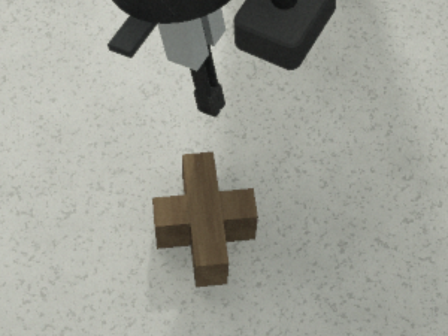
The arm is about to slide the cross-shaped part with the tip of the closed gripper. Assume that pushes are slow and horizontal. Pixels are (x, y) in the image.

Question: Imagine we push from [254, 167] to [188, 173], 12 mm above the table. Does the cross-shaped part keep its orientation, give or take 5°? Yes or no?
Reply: No
